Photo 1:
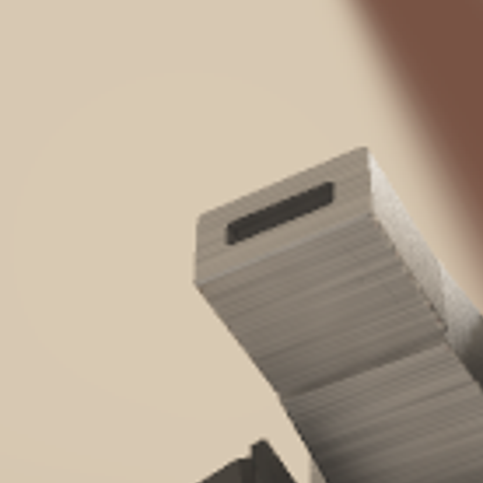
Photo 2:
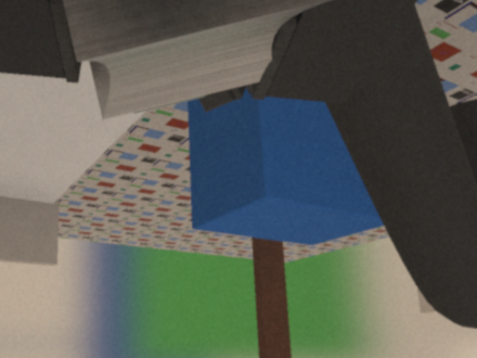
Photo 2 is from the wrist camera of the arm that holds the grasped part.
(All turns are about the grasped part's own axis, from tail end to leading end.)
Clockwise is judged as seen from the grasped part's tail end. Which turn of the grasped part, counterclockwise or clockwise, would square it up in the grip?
Clockwise

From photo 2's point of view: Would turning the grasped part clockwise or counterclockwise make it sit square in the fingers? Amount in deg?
Clockwise, 18°

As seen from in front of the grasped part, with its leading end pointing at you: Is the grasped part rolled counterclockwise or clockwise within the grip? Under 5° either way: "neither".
Clockwise

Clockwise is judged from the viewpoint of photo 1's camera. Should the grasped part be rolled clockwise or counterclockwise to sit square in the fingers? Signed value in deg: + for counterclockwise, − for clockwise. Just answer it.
18
